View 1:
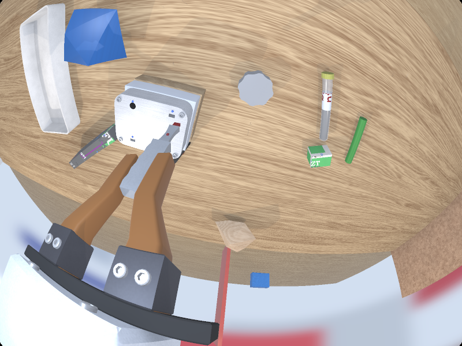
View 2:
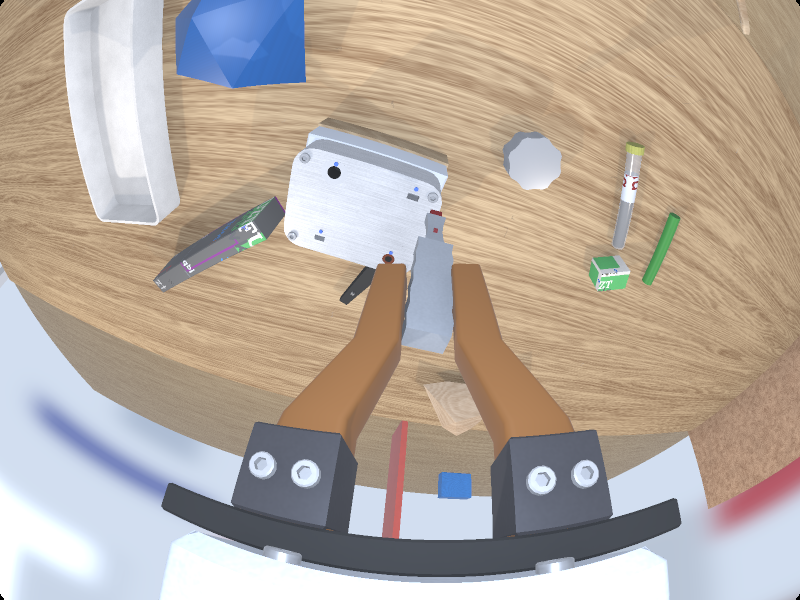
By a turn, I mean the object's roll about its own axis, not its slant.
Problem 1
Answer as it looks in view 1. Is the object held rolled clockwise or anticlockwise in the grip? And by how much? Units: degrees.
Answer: clockwise, 15°

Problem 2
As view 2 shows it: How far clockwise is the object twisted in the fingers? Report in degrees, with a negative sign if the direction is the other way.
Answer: 15

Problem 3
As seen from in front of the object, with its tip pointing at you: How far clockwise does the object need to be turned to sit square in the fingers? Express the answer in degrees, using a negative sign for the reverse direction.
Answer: 15

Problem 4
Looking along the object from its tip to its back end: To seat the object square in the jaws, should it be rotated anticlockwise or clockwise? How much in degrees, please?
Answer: clockwise, 15°
